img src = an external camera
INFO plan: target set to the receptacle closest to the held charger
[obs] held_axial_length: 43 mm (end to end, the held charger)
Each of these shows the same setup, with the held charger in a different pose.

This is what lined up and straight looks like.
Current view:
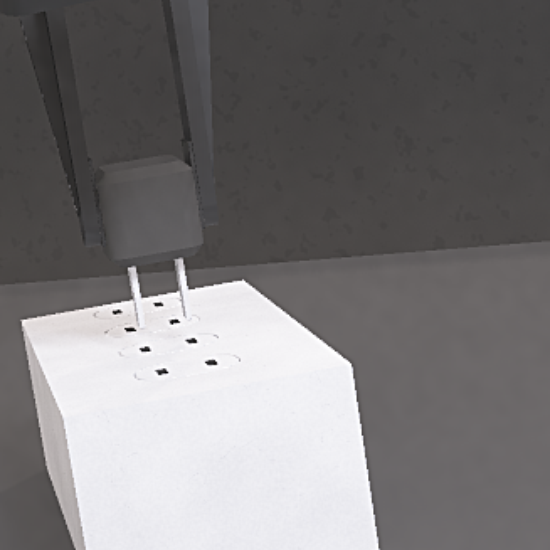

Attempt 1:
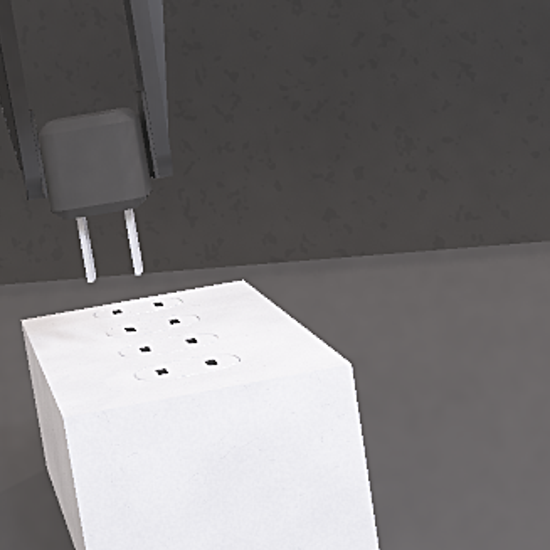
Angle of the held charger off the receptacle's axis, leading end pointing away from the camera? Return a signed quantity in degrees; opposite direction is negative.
-1.9
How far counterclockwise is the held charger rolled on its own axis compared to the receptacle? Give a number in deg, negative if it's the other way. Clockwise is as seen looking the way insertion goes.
-12.5

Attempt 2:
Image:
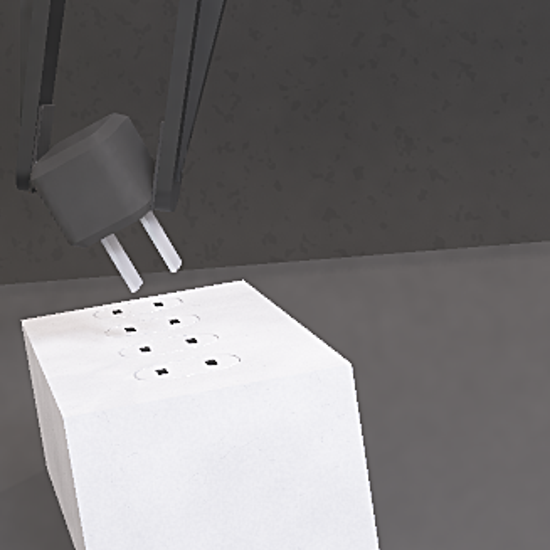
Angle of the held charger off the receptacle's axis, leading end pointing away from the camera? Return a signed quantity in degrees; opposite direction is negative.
+2.3
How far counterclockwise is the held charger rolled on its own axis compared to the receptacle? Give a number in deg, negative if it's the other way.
-25.5

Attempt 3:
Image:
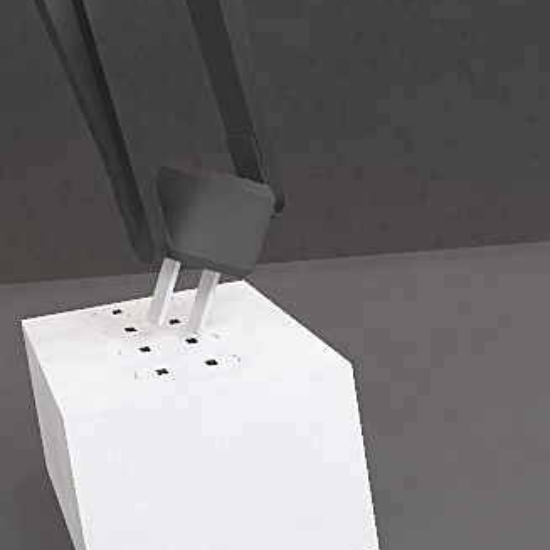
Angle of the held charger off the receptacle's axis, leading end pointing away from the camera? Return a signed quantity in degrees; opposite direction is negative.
-4.4
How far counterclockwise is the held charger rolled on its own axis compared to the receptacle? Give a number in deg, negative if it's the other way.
+22.2

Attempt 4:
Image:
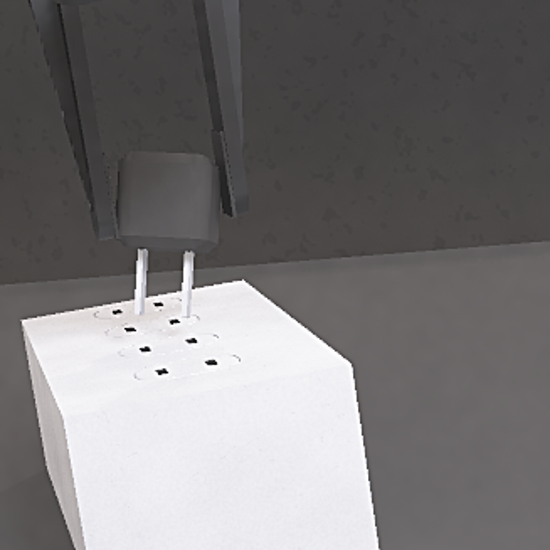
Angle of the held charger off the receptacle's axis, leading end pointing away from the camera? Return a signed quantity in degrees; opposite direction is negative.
-10.4
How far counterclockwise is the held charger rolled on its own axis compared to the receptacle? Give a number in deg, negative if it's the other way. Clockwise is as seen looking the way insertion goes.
-17.3

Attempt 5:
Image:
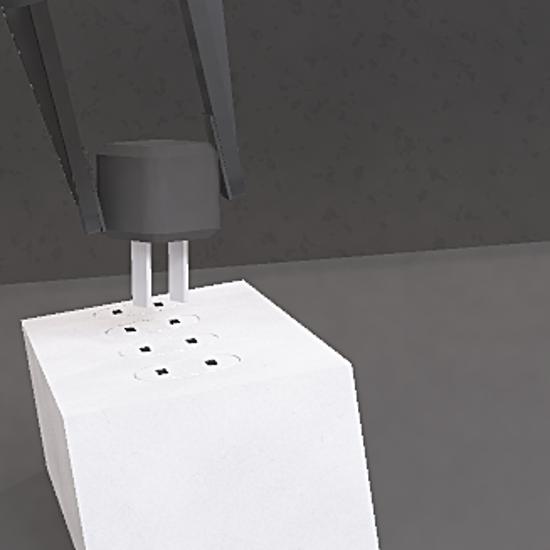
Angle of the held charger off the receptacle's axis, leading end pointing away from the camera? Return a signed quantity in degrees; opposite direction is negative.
-1.2
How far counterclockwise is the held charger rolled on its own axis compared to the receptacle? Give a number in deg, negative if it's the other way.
+31.3
